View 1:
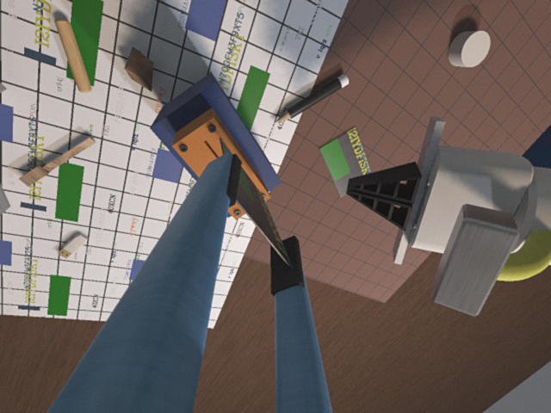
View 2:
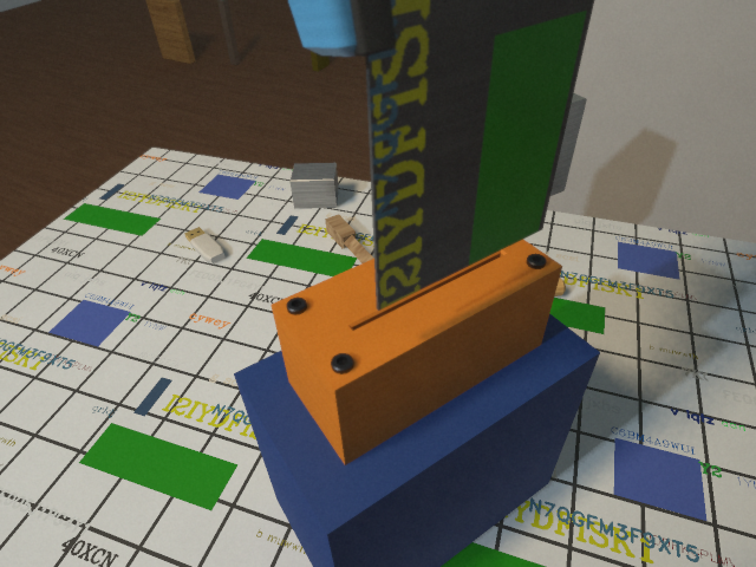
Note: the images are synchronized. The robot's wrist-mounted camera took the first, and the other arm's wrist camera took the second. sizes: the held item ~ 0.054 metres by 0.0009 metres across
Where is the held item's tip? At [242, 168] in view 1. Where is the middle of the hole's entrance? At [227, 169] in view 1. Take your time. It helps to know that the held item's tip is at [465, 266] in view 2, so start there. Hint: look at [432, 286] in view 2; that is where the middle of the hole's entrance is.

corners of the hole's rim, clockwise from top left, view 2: [354, 323], [498, 252], [501, 254], [357, 326]
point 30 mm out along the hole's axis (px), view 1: [230, 186]
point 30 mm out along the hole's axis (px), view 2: [437, 198]
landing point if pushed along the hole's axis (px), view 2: [461, 310]
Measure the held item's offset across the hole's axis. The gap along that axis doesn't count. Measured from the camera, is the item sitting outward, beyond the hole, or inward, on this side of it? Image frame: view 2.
Inward
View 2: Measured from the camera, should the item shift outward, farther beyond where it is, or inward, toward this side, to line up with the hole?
Outward
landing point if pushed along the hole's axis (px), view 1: [239, 160]
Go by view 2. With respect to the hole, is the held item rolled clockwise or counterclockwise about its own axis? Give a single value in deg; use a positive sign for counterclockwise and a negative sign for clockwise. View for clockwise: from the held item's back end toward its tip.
0
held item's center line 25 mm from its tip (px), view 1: [247, 182]
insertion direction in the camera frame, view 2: [0.03, 0.74, 0.67]
